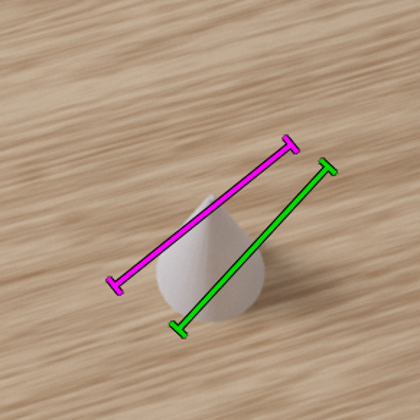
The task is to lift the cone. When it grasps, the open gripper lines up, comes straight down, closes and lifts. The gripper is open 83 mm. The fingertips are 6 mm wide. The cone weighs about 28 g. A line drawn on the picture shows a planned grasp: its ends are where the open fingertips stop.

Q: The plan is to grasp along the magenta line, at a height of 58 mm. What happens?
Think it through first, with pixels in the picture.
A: Open fingertips: [114, 286] and [290, 144]
Way in: clear.
The fingers overlap it by 7 mm from their tips.
Width at the pads: 6 mm
Once gripped, the pads press on it about 15° from head-on.
Weight: about 28 g
Center of mass: [210, 253], 0 mm horizontally from the middle of where it's gripped
The pads can hold that.
Answer: It's held firmly, and lifts cleanly.
